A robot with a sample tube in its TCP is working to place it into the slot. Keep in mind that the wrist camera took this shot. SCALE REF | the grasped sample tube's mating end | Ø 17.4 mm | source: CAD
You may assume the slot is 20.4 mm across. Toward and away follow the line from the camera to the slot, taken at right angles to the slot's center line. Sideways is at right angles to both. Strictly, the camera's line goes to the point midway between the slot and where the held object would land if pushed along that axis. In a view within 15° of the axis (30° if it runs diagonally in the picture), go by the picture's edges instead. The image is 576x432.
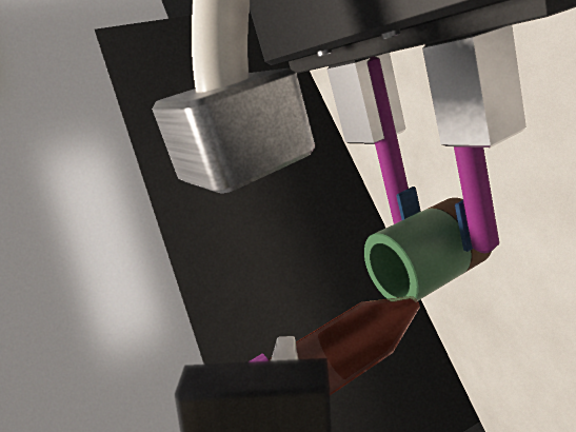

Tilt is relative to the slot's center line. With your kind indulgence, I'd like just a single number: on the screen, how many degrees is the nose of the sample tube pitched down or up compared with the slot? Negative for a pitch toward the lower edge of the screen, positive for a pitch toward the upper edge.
+2°

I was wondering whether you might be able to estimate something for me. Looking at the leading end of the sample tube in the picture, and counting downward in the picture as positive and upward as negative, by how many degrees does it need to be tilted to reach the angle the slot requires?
+2°

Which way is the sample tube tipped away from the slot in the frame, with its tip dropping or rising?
rising

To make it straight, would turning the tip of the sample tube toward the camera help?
No

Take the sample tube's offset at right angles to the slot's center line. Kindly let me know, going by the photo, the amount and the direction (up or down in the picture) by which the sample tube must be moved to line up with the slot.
Up, 12.9 mm

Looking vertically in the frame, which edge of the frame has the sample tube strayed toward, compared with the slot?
The bottom edge

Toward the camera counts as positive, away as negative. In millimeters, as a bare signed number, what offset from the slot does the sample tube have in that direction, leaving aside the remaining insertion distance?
10.6

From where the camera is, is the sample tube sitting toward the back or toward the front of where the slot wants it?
front

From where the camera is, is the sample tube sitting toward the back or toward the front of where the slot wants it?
front
